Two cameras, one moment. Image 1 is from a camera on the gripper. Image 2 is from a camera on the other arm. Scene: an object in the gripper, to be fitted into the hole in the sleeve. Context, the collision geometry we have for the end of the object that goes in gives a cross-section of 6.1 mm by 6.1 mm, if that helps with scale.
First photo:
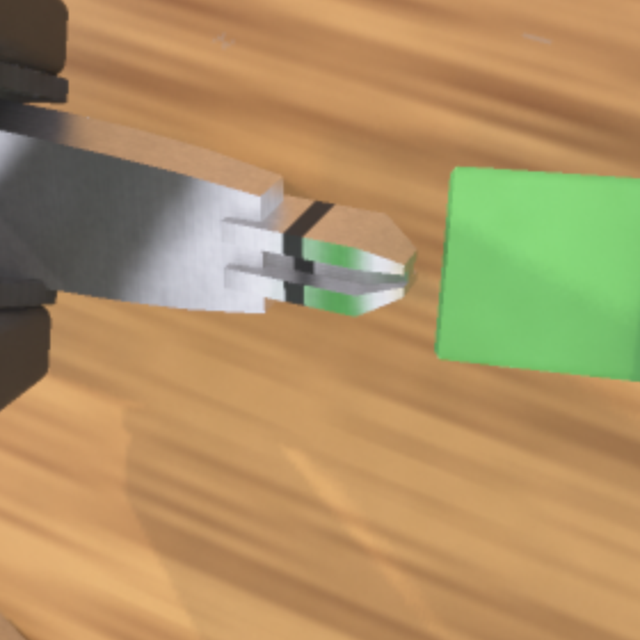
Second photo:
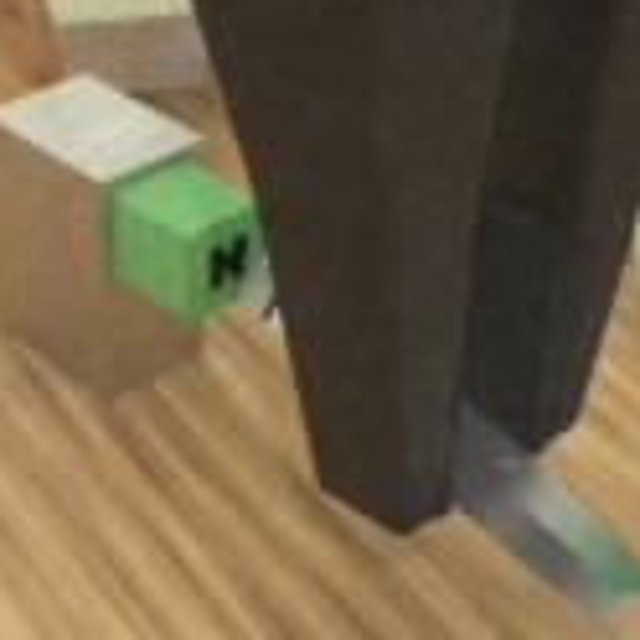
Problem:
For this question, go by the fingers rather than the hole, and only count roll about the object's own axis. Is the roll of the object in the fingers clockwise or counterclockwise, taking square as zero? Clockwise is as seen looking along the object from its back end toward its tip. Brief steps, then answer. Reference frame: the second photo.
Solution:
Across its tip, its midline runs from (247, 278) to (256, 260)
Square in the fingers, that would run from (251, 277) to (253, 260)
So it's rolled about 27° clockwise
Answer: Clockwise
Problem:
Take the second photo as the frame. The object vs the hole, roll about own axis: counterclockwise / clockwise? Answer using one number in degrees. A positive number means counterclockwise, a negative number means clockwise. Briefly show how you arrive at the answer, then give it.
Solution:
Across its tip, its midline runs from (247, 278) to (256, 260)
Matched to the hole, that would run from (251, 277) to (252, 260)
So it's rolled about 28° clockwise
Answer: -28
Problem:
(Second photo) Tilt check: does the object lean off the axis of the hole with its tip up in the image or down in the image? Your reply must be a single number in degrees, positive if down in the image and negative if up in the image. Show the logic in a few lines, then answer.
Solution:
Tip at (252, 269)
50 mm back along its center line: (500, 487)
If it were straight, that would be at (535, 437)
The difference has a component of 61.0 px down in the image
At about 8.41 px/mm, that's 61.0 / 8.41 = 7.3 mm
Its back end leans asin(7.3 / 50) = 8° that way, so its tip points up in the image
Answer: -8
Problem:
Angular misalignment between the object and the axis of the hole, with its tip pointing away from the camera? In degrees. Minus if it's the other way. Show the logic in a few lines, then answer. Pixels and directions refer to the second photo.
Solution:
If it were straight, the object would be seen about 52° from end-on
It's seen about 52° from end-on
Its back end leans 52 - 52 = 0°
Answer: 0
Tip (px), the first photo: (410, 273)
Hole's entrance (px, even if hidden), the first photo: (459, 262)
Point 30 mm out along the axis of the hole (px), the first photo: (99, 230)
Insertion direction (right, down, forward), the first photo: [0.93, 0.09, -0.36]
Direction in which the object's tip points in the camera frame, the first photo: [0.87, 0.19, -0.45]
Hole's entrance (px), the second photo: (227, 263)
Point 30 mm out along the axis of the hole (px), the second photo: (387, 358)
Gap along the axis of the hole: 3.6 mm
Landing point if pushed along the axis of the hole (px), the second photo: (233, 258)
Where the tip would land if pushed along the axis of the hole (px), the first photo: (457, 277)
